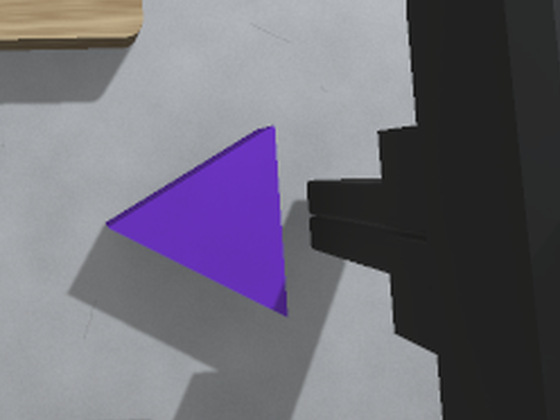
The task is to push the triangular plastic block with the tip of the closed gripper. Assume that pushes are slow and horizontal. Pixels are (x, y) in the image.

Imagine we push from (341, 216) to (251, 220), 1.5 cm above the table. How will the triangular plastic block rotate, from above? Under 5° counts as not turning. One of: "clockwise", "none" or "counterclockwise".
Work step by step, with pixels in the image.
In the image, it goes mostly left.
The center of mass is at (216, 220).
The push's line passes through the center of mass.
Pushing left, through the center of mass, slides it with almost no turn.
Answer: none
